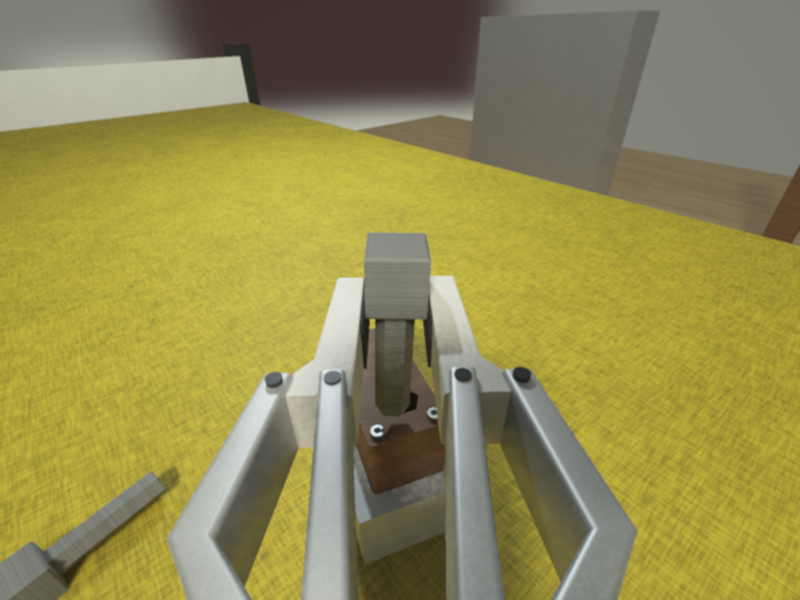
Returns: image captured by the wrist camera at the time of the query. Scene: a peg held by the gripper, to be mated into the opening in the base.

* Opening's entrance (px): [401, 400]
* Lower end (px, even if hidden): [392, 405]
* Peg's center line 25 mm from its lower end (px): [393, 361]
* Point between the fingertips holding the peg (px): [395, 300]
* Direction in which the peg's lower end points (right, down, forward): [-0.02, 0.83, 0.55]
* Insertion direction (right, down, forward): [0.02, 0.83, 0.56]
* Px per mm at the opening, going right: 2.2
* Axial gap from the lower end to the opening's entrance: 7.9 mm
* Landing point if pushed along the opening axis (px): [392, 417]
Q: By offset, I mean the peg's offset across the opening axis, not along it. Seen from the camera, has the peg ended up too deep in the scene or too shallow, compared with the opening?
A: Too shallow
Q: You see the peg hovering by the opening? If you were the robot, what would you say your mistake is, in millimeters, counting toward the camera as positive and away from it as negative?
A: +9.9 mm
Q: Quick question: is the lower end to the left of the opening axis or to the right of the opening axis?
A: Left
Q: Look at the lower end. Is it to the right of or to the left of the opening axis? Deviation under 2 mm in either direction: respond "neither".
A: Left
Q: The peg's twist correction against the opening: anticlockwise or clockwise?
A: The twist correction is anticlockwise.
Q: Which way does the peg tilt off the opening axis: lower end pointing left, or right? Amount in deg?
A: 3° left
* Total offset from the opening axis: 10.7 mm
